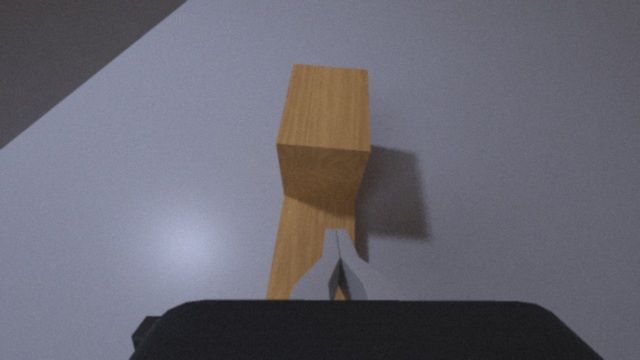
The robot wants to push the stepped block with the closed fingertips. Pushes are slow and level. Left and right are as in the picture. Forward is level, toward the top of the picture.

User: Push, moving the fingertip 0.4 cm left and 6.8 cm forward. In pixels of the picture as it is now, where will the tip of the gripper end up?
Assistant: (323, 121)

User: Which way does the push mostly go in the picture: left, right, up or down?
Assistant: up

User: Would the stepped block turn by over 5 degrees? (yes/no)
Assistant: no
